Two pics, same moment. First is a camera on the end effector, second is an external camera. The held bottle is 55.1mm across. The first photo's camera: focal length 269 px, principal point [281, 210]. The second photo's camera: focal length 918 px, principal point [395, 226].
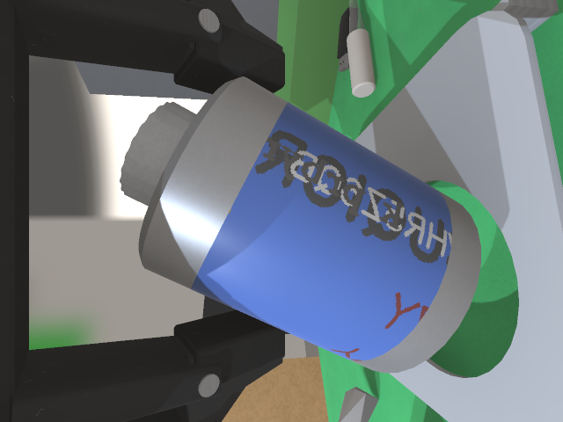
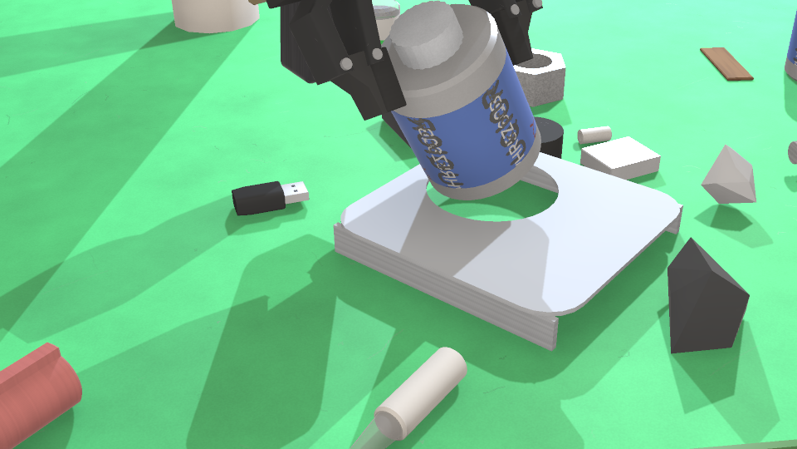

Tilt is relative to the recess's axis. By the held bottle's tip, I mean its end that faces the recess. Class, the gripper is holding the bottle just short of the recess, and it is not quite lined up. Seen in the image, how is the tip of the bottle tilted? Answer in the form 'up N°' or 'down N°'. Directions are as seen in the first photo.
down 26°

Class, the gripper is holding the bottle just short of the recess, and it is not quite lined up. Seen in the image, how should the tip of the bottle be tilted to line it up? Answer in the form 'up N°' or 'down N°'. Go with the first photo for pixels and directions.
up 26°

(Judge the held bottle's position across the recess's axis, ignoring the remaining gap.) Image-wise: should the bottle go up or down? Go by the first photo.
Up

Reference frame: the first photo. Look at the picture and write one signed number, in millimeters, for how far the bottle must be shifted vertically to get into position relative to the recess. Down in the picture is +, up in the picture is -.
-1 mm

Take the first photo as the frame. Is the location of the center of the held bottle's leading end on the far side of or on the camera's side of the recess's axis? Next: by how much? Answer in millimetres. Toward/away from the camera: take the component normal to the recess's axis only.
Camera's side, 6 mm

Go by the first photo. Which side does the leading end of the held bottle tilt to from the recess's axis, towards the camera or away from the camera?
Away

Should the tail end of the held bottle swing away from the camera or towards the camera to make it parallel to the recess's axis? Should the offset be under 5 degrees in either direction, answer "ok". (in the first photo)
Away
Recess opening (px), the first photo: [427, 271]
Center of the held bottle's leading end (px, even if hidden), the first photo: [399, 277]
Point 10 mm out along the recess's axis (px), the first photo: [400, 272]
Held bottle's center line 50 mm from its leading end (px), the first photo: [255, 202]
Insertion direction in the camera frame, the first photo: [0.99, 0.00, 0.13]
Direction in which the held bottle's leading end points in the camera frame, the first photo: [0.88, 0.46, 0.15]
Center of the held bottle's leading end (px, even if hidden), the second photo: [484, 156]
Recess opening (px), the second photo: [492, 187]
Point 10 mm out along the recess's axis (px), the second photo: [492, 168]
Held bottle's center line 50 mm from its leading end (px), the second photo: [447, 78]
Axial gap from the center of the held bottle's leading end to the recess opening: 14 mm
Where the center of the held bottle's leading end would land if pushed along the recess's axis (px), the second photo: [483, 183]
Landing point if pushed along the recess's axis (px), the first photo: [440, 275]
